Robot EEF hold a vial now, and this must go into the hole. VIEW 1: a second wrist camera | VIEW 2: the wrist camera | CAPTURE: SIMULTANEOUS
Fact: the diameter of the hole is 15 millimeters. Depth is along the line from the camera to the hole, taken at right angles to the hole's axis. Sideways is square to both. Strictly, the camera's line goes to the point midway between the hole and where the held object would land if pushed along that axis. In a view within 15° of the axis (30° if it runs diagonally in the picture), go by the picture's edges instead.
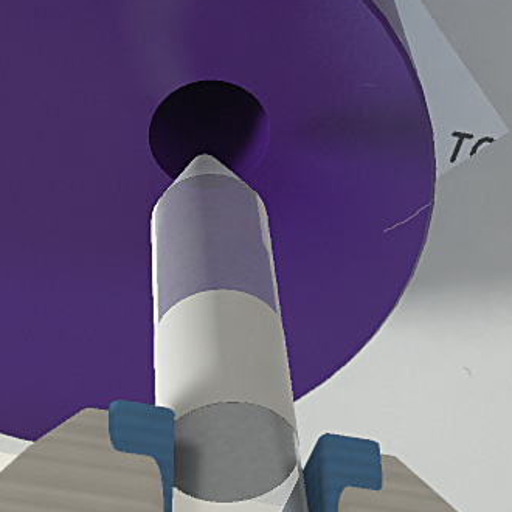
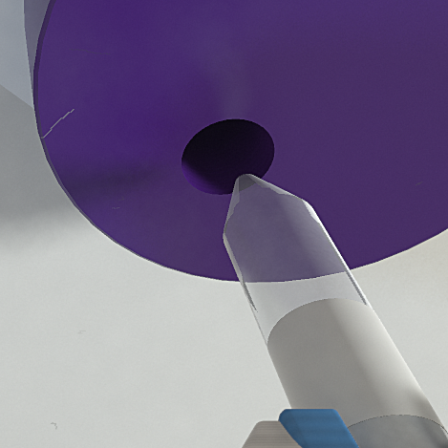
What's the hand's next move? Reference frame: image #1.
Move the vial 0.9 mm to the right. Then slide it straight in.
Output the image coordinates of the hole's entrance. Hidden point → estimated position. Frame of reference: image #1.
(209, 136)
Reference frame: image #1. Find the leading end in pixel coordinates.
(204, 166)
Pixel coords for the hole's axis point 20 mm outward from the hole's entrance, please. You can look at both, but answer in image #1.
(218, 232)
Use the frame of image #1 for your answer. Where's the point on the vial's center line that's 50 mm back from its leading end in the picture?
(229, 468)
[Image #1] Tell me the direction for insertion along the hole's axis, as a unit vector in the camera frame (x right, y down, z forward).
[-0.05, -0.74, 0.67]
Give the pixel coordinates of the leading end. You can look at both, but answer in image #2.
(245, 182)
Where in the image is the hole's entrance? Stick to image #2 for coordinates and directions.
(227, 158)
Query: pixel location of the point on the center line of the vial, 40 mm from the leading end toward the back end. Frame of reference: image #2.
(350, 391)
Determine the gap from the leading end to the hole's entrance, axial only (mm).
6.9 mm
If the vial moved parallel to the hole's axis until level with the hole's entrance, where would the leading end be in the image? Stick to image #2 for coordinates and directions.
(233, 157)
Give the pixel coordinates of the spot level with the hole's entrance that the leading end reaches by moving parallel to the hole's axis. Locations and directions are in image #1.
(202, 135)
